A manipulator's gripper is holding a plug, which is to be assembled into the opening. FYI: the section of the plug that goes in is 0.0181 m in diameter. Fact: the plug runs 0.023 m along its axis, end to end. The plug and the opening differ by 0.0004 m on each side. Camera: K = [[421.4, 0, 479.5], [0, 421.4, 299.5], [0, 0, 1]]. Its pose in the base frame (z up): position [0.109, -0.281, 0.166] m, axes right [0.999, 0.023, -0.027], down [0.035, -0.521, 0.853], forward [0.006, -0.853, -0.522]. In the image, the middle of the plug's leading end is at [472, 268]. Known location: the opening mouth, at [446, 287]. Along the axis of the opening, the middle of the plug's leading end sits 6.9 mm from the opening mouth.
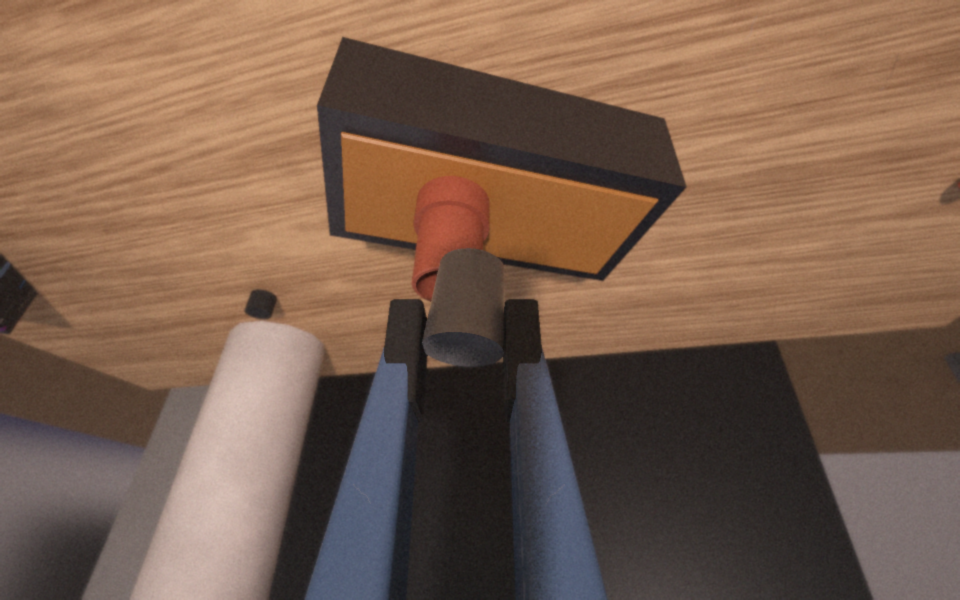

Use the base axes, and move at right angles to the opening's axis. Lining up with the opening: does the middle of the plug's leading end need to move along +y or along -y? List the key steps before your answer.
Move right ≈ -6.8 mm, along [1.00, -0.06, 0.00]
Move farther from the camera ≈ 20.8 mm, along [-0.06, -1.00, 0.00]
y: -6.8 × -0.06 + 20.8 × -1.0 = -20.4 mm
Answer: -y
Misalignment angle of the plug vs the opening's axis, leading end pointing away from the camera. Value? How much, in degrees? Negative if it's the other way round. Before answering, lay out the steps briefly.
If it were straight, the plug would be seen about 54° from end-on
It's seen about 55° from end-on
Its tail end leans 55 - 54 = 1° farther from the camera, so its leading end points closer to the camera
Answer: -1
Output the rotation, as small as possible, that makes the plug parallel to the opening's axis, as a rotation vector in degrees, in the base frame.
[-1, 3, 0]
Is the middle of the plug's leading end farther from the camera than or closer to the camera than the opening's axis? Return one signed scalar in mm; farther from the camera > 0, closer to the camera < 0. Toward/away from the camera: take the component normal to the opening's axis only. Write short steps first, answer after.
Leading end at [472, 268], opening at [446, 287]
Gap along the axis ≈ 6.9 mm
Pushed straight in, it lands at [472, 247]
Its miss has a component of 41.9 px closer to the camera
Scale that way ≈ 2.01 px/mm
Offset = 41.9 / 2.01 = 20.8 mm
Answer: -20.8
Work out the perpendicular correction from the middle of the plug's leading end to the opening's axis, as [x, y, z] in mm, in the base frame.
[-8.0, -20.4, 0.0]
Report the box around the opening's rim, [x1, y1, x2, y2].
[415, 270, 476, 303]
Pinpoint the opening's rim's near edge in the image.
[447, 270]
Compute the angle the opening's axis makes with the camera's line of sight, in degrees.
57
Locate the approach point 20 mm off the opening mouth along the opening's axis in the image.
[441, 346]
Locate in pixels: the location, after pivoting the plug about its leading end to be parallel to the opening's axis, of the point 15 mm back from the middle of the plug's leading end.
[469, 318]
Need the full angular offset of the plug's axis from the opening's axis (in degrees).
3
